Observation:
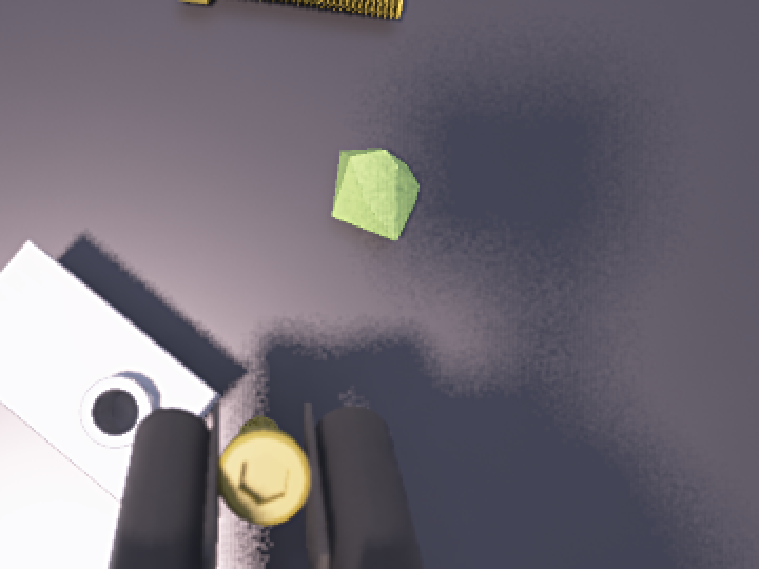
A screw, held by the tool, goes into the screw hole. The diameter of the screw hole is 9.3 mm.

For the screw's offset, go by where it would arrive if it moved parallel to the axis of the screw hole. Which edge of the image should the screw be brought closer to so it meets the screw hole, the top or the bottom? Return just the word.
top
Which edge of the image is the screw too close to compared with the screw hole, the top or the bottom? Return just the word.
bottom
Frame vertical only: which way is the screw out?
Toward the bottom
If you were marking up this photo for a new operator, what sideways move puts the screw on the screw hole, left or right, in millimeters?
Left, 27.3 mm
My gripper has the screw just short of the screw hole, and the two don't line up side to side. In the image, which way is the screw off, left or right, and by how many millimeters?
Right, 27.3 mm
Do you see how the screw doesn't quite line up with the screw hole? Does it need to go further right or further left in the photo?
It needs to go further left.
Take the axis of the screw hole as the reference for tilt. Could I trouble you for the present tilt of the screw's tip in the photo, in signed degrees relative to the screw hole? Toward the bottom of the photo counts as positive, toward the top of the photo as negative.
-4°
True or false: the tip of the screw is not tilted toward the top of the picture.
False
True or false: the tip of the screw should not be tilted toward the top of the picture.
True
